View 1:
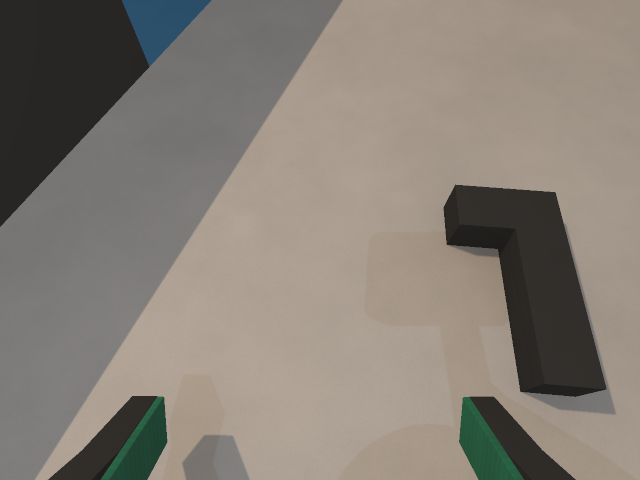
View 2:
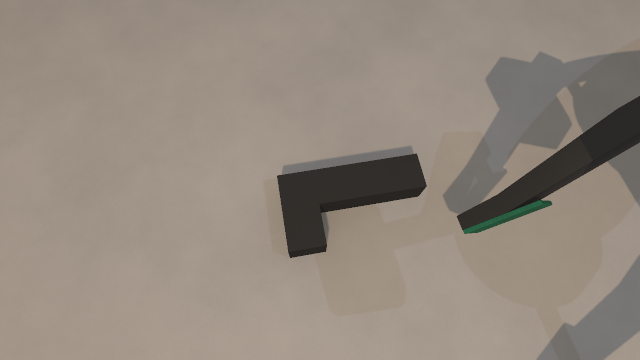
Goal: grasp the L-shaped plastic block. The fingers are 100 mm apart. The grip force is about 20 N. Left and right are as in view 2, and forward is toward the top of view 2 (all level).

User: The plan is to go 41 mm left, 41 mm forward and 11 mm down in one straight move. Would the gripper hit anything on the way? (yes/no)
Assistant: yes
